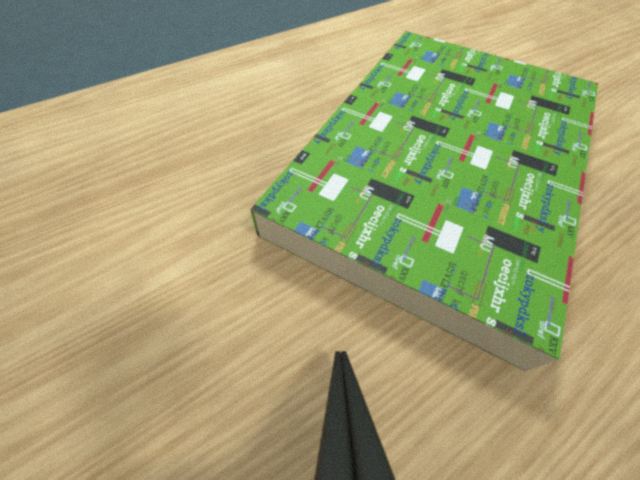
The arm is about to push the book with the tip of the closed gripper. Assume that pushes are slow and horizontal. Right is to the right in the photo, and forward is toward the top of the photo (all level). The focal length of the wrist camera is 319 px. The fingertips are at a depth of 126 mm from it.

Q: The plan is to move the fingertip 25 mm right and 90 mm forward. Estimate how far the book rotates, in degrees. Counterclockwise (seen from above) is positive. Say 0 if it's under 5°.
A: -10

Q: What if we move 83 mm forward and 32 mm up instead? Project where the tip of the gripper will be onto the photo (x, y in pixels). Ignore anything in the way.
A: (338, 156)

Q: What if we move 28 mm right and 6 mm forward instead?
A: (407, 350)

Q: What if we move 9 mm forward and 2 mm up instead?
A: (340, 342)

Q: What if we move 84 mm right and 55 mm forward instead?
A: (506, 249)
